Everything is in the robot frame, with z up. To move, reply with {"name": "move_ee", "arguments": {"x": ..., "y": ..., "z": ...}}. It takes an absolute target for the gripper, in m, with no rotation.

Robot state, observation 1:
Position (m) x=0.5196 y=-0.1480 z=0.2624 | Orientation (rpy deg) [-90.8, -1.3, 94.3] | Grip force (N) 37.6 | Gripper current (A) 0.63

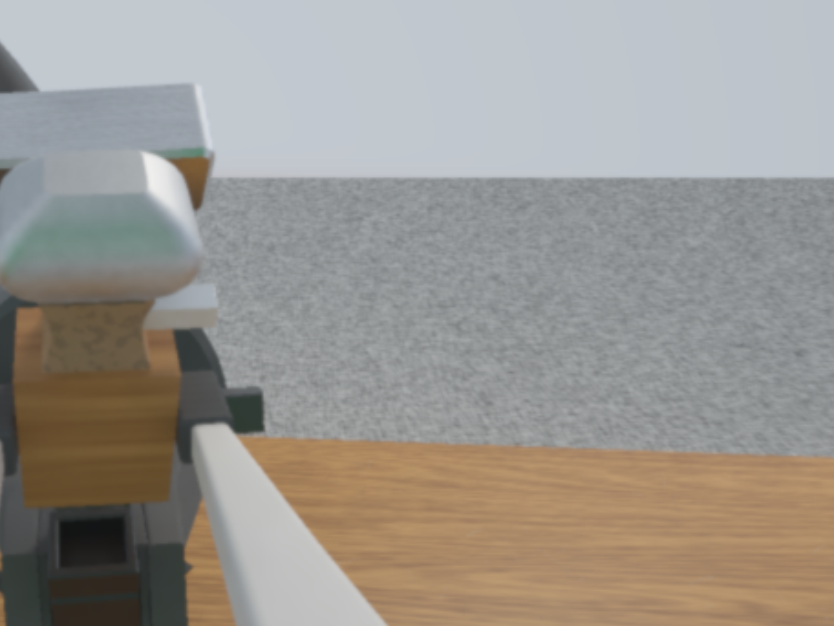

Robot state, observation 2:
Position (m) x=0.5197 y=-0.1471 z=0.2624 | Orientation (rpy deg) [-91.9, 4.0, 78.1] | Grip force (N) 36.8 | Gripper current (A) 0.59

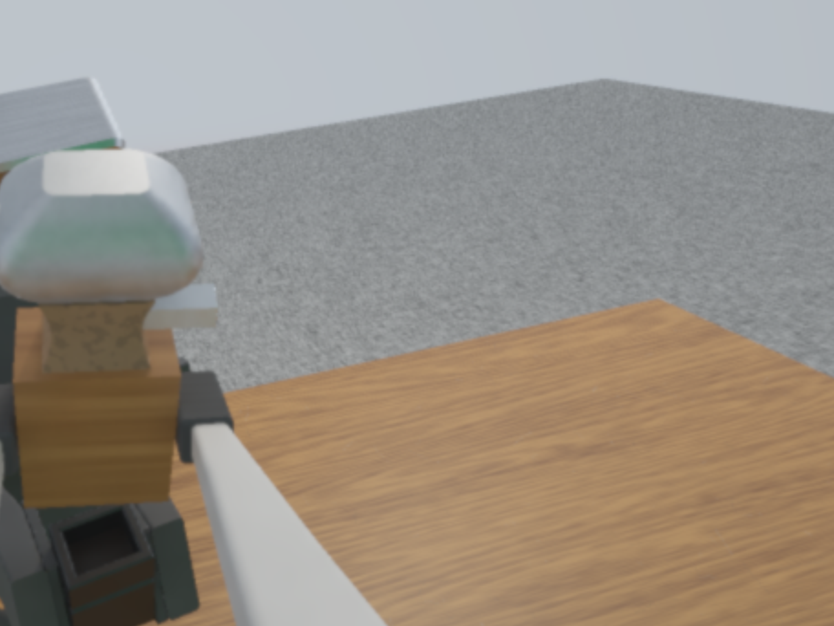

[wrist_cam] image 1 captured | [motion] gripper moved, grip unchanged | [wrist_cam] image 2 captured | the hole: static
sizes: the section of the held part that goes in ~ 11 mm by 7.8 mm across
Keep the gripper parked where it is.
{"name": "move_ee", "arguments": {"x": 0.5197, "y": -0.1471, "z": 0.2624}}
